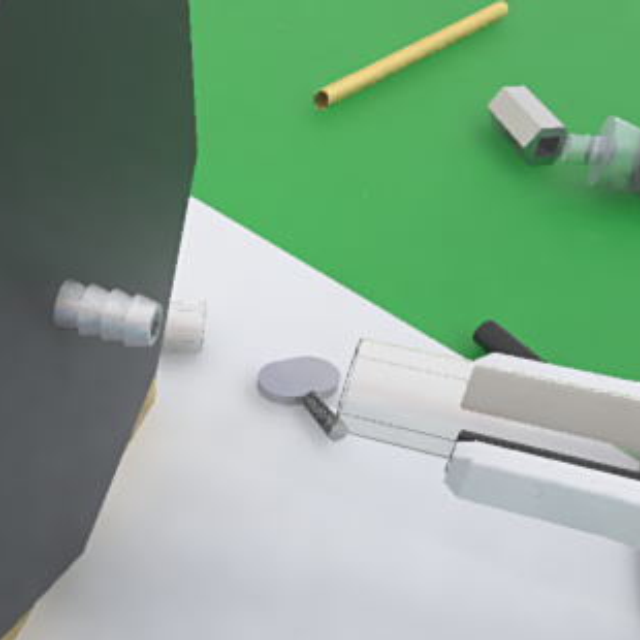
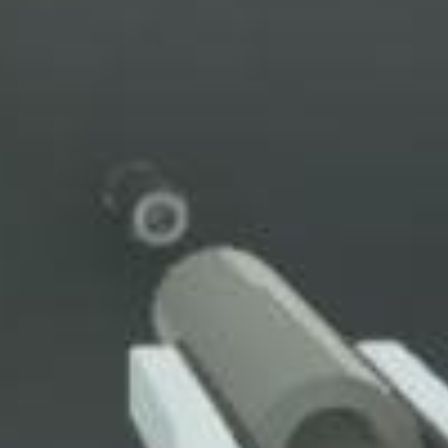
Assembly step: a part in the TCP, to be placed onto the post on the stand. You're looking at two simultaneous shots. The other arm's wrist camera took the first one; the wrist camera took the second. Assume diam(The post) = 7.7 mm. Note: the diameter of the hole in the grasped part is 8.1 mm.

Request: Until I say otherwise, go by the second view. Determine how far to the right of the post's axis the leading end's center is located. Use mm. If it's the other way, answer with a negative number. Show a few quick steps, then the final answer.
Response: Leading end at (220, 312), post at (160, 218)
Gap along the axis ≈ 27.5 mm
Pushed straight on, it lands at (159, 240)
Its miss has a component of 0.1 px to the left
Scale that way ≈ 8.75 px/mm
Offset = 0.1 / 8.75 = 0.0 mm
=> 0.0
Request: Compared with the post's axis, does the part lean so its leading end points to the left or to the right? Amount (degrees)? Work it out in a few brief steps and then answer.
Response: Leading end at (220, 312)
30 mm back along its center line: (311, 425)
If it were straight, that would be at (314, 425)
The difference has a component of 3.5 px to the left
At about 12.66 px/mm, that's 3.5 / 12.66 = 0.3 mm
Its rear end leans asin(0.3 / 30) = 1° that way, so its leading end points to the right
=> Right, 1°
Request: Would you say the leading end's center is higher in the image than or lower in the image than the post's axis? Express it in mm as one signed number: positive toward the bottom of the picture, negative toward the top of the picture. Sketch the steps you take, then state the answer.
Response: Leading end at (220, 312), post at (160, 218)
Gap along the axis ≈ 27.5 mm
Pushed straight on, it lands at (159, 240)
Its miss has a component of 22.2 px toward the bottom of the picture
Scale that way ≈ 8.59 px/mm
Offset = 22.2 / 8.59 = 2.6 mm
=> 2.6
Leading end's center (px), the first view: (347, 384)
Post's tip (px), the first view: (155, 324)
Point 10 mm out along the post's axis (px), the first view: (223, 340)
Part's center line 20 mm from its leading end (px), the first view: (506, 421)
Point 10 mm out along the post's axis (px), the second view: (179, 241)
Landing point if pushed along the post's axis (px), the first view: (154, 340)
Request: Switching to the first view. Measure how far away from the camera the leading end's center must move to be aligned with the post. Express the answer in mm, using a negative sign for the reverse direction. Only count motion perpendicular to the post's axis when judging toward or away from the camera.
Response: -1.4
